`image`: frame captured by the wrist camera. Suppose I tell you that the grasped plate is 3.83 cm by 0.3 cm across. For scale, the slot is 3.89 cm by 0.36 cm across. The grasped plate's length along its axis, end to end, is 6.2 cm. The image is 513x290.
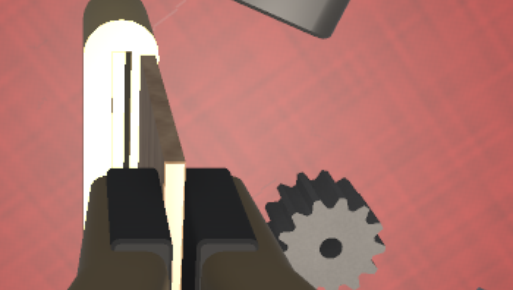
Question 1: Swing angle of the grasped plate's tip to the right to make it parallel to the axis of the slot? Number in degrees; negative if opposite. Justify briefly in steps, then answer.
Tip at [145, 145]
10 mm back along its center line: [148, 162]
If it were straight, that would be at [148, 162]
The difference has a component of 0.2 px to the left
At about 5.13 px/mm, that's 0.2 / 5.13 = 0.0 mm
Its tail end leans asin(0.0 / 10) = 0° that way
Answer: 0
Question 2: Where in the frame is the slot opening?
[120, 143]
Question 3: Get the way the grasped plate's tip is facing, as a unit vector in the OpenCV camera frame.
[0.00, -0.34, 0.94]
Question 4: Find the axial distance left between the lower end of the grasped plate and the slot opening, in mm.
2.7 mm
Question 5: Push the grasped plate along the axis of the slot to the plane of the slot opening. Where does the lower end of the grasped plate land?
[144, 141]
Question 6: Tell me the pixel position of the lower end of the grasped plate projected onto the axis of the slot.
[121, 147]
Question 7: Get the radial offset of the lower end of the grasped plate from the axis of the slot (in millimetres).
5.0 mm
